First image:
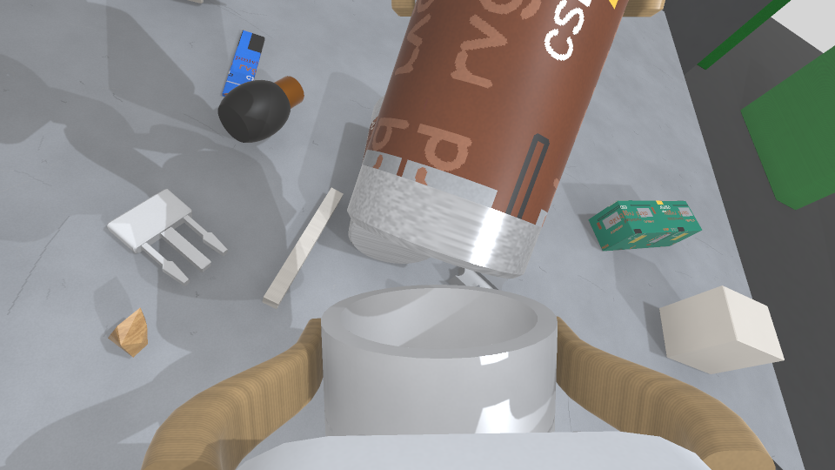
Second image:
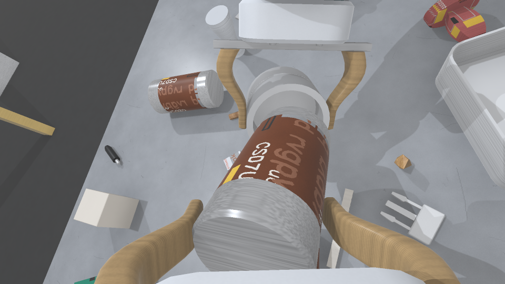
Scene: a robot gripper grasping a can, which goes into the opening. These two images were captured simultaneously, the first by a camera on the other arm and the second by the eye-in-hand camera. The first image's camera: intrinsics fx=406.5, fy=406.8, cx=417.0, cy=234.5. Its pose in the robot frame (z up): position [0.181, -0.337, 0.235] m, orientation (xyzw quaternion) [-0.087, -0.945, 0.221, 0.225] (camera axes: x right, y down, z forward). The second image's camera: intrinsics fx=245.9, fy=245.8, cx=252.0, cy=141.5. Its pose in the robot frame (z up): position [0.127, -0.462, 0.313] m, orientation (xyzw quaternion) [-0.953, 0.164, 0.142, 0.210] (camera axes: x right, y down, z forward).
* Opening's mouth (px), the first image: [437, 311]
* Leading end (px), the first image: [433, 245]
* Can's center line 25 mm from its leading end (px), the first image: [460, 169]
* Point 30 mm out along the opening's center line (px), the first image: [436, 215]
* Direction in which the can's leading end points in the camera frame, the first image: [-0.33, 0.94, 0.09]
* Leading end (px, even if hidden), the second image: [292, 139]
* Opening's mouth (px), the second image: [288, 124]
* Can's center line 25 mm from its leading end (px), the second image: [286, 156]
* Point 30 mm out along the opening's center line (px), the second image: [294, 142]
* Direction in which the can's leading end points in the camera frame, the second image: [0.31, -0.50, 0.81]
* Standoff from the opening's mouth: 20.4 mm
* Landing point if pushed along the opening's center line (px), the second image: [288, 126]
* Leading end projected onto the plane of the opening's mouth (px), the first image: [433, 309]

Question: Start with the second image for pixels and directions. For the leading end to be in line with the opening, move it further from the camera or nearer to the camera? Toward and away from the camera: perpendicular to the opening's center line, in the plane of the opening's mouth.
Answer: Nearer

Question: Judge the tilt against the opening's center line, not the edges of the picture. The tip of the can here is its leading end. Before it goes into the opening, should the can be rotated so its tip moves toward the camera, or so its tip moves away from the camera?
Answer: It should be rotated so its tip moves toward the camera.

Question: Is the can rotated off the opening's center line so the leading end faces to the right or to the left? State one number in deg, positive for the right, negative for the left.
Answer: +19

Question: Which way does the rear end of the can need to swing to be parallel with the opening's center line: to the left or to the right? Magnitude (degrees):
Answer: 19 degrees right
